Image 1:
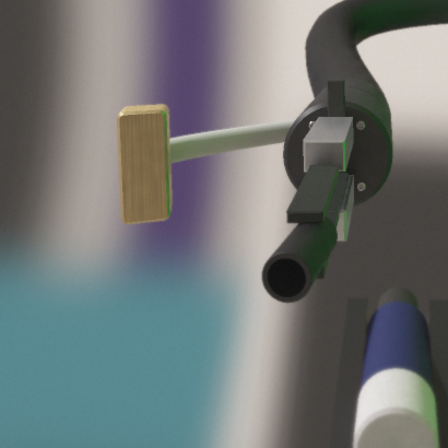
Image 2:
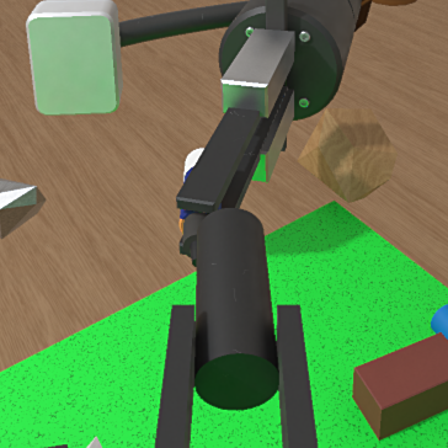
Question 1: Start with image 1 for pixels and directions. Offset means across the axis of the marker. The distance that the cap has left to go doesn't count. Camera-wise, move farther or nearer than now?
Nearer
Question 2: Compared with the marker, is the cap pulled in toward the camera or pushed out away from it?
Pushed out
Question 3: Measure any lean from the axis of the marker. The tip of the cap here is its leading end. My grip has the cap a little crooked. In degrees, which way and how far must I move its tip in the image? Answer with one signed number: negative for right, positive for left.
-6°
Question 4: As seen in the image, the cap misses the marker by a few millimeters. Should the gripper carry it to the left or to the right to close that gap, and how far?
To the right, 30 mm
